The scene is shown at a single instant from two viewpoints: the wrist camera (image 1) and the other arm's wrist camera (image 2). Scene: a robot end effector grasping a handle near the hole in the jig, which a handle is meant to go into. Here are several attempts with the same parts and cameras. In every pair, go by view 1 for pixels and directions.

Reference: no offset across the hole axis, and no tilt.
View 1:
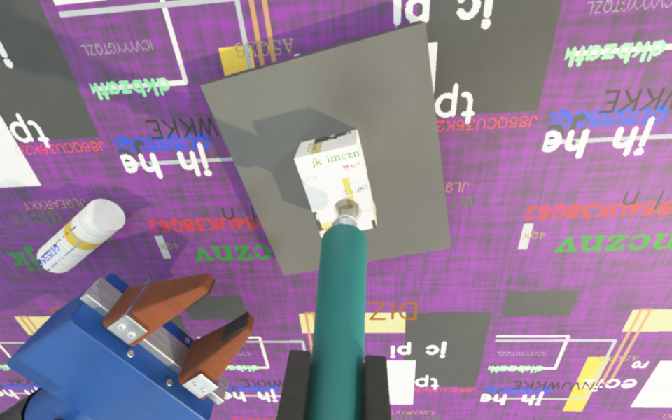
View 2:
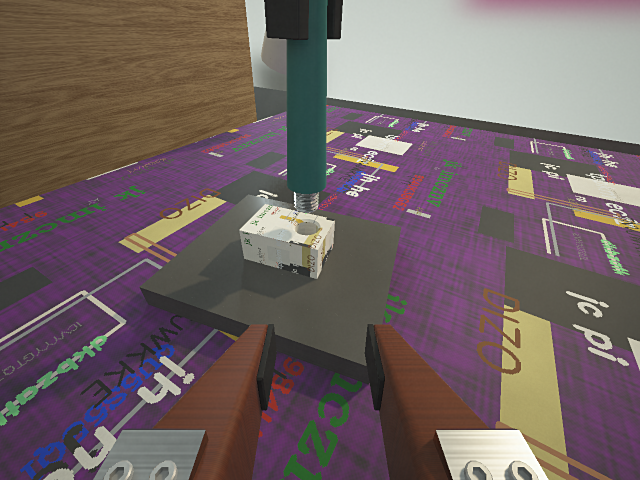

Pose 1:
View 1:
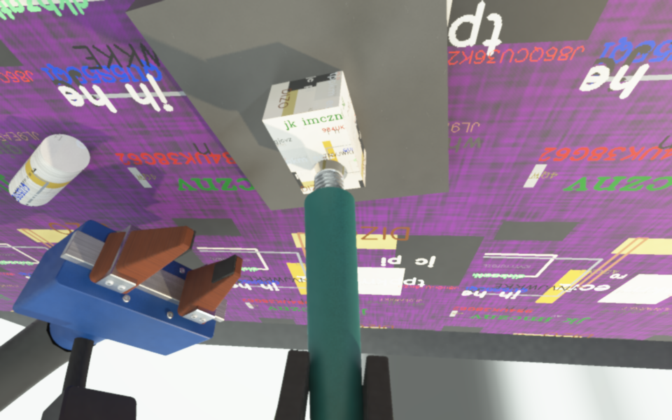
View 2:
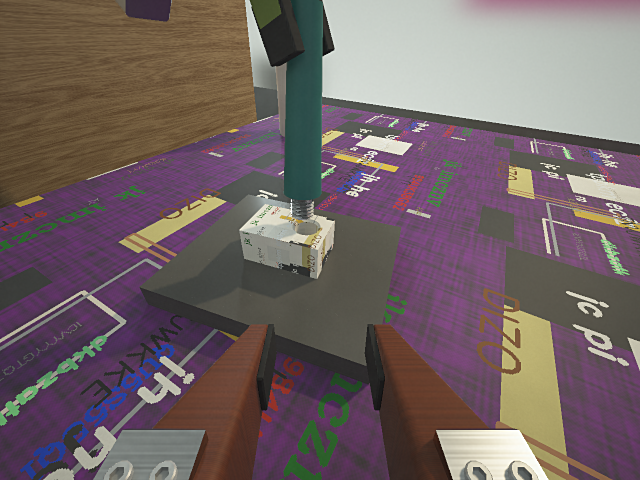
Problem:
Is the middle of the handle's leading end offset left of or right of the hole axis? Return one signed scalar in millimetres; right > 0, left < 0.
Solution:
+0.1

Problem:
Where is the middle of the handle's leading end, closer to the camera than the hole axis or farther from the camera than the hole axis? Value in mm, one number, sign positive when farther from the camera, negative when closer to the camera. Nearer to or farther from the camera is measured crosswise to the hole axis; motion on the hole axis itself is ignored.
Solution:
-4.0

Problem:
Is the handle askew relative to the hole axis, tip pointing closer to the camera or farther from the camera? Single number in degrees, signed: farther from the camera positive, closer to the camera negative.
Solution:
+4

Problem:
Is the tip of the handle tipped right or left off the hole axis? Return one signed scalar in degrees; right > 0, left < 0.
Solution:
-6

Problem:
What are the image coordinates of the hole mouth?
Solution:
[329, 172]

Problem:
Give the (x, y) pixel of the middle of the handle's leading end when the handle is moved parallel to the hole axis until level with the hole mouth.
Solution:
[330, 167]
